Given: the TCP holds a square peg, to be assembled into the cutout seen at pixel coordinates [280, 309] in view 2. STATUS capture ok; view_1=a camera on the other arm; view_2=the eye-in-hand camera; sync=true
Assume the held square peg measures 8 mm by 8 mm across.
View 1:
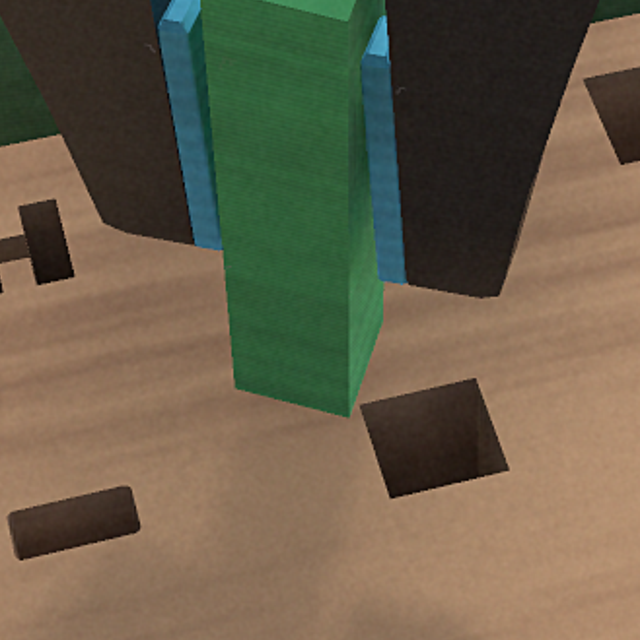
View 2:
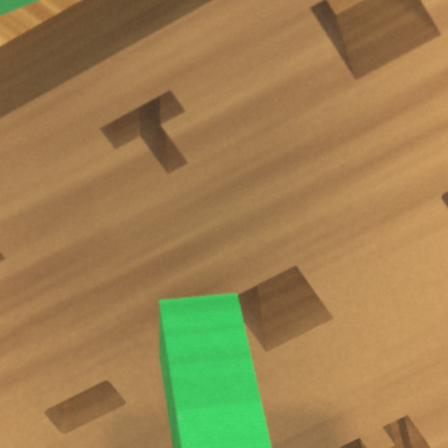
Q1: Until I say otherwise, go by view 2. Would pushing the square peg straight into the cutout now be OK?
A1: Not yet. Tilt the square peg's back end 5° left and 7° towards the camera, pivoting on its tip. Twist it 31° counterclockwise, as seen from its back end. Move the square peg 9 mm right and 3 mm away from the camera. Then guide it straight in.

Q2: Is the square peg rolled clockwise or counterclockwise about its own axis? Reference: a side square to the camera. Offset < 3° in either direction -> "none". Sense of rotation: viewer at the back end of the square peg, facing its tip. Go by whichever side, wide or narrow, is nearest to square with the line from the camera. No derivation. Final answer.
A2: Clockwise
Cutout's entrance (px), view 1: (433, 437)
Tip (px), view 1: (309, 354)
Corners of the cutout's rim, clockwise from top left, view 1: (359, 404), (475, 377), (509, 470), (390, 499)
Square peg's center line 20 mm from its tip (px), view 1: (303, 181)
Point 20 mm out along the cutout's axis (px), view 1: (424, 242)
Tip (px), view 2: (197, 324)
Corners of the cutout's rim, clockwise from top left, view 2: (227, 300), (295, 265), (333, 318), (266, 352)
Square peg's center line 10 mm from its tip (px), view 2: (211, 401)
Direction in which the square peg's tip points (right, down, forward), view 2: [-0.13, -0.50, 0.85]
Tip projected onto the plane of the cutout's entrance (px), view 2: (195, 298)
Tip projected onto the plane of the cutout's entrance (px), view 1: (314, 392)

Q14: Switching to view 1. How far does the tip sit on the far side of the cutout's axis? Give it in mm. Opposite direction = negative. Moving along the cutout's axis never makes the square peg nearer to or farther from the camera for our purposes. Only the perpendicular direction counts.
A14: 5

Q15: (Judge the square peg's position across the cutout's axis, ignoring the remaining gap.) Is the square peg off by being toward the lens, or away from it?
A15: Away from the lens, 5 mm.
